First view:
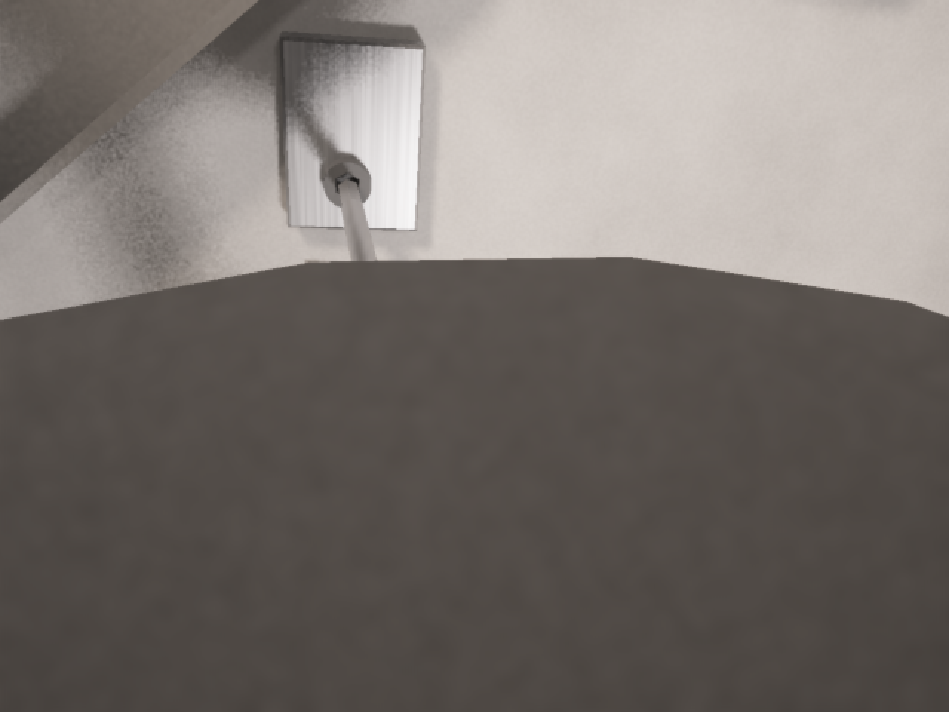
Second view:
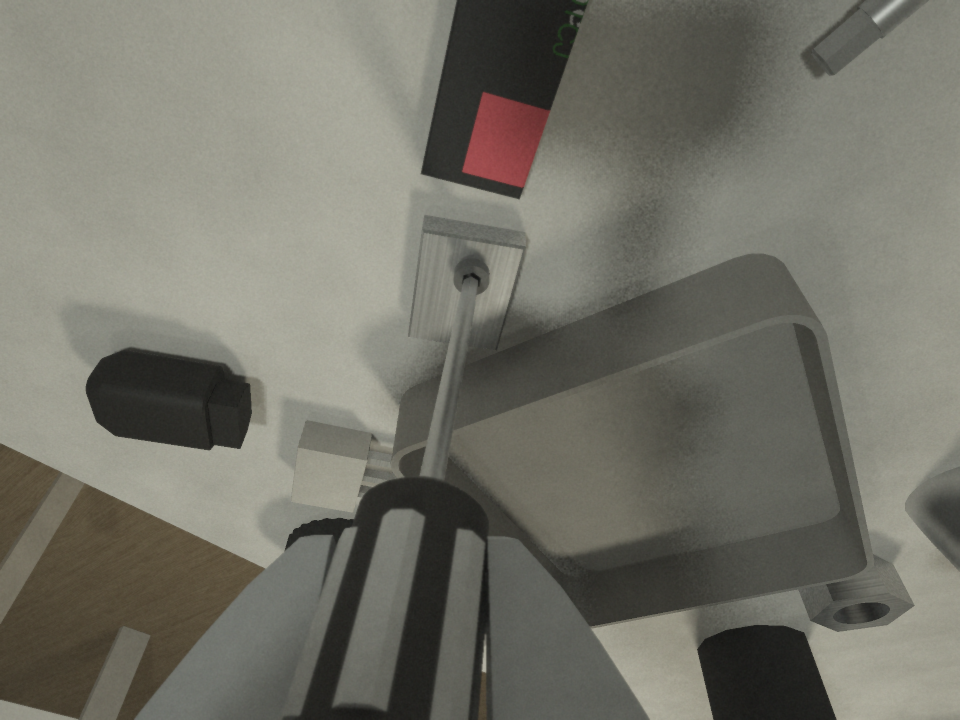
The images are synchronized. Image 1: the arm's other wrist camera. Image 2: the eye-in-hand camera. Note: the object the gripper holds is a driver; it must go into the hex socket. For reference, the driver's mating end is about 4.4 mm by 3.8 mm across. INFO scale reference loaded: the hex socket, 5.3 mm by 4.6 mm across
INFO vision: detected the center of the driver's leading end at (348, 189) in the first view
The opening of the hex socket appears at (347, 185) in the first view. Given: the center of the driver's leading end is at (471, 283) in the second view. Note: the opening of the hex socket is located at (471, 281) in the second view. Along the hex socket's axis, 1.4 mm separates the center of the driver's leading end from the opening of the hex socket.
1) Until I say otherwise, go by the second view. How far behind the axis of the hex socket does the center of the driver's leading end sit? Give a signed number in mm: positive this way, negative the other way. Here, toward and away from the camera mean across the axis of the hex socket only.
-0.2
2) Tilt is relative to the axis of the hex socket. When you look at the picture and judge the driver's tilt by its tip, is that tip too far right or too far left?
The tip is too far right.
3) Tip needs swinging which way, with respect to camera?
Toward the camera.
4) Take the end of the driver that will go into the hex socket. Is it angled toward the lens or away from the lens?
Away from the lens
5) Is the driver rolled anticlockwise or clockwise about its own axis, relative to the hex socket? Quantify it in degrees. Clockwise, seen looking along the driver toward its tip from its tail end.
9° anticlockwise
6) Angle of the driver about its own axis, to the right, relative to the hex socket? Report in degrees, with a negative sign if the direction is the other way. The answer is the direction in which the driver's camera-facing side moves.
-9
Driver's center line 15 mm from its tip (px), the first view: (355, 220)
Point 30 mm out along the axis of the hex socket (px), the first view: (347, 238)
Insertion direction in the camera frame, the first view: [-0.14, -0.49, 0.86]
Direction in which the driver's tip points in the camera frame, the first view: [-0.22, -0.57, 0.79]
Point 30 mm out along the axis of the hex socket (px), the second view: (467, 356)
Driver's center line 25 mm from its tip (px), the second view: (460, 336)
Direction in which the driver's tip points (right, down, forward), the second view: [0.10, -0.61, 0.78]
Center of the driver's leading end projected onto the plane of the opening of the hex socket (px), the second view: (471, 280)
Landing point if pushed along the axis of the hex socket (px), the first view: (348, 187)
